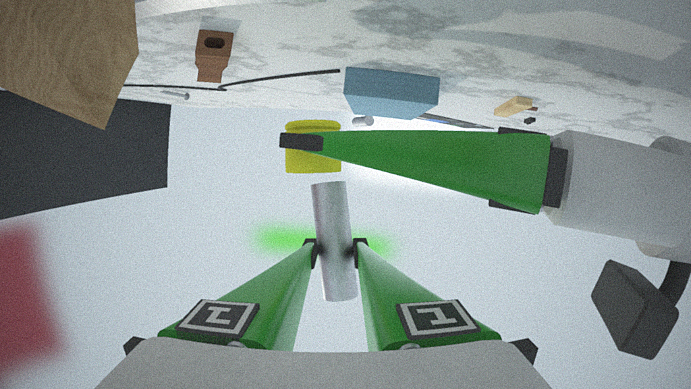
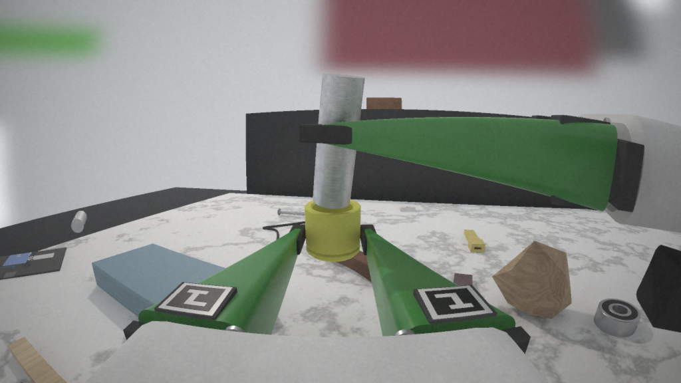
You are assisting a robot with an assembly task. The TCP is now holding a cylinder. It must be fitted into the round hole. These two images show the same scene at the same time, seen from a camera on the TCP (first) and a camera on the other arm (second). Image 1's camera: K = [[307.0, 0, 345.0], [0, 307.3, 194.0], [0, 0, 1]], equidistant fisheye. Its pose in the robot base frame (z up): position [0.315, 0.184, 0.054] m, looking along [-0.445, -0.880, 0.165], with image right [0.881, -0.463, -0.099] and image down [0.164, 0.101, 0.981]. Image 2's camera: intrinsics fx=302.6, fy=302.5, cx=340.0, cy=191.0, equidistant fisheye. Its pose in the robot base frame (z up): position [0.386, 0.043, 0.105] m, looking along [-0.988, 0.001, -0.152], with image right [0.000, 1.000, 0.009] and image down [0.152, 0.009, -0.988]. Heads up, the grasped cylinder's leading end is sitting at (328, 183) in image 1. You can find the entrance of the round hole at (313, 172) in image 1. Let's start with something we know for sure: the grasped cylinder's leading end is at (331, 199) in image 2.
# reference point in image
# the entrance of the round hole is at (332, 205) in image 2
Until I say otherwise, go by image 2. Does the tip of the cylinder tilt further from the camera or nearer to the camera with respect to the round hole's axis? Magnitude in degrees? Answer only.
Further, 10°
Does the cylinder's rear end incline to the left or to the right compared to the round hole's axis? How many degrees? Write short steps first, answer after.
Tip at (331, 199)
50 mm back along its center line: (340, 104)
If it were straight, that would be at (330, 102)
The difference has a component of 9.6 px to the right
At about 2.08 px/mm, that's 9.6 / 2.08 = 4.6 mm
Its rear end leans asin(4.6 / 50) = 5° that way, so its tip points to the left
Answer: Right, 5°
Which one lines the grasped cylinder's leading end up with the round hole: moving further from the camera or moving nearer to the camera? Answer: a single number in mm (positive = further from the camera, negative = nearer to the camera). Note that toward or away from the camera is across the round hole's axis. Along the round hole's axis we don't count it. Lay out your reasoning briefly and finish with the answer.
Image 2: tip at (331, 199), round hole at (332, 205)
Image 1: tip at (328, 183), round hole at (313, 172)
Let g be the gap along the axis, d the offset away from image 2's camera, and s the offset to the right in image 2
s ≈ -0.7 mm
In image 2 it looks 3.0 mm out along the axis: 0.95 g + 0.31 d = 3.0
In image 1 it looks 8.0 mm across the axis (right is positive): -0.82 d - 0.58 s = 8.0
Solving: g = 6.2 mm, d = -9.3 mm
Answer: 9.3
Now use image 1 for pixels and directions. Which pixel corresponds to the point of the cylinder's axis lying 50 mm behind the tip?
(338, 273)
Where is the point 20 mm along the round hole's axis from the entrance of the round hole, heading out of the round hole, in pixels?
(314, 207)
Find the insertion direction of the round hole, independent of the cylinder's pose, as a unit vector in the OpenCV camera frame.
[-0.01, -0.99, -0.12]
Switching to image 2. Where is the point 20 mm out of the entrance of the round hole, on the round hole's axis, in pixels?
(332, 170)
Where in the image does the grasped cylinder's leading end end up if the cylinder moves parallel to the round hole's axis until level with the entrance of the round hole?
(331, 211)
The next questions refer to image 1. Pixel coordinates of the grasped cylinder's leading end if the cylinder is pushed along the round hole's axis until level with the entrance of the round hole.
(327, 172)
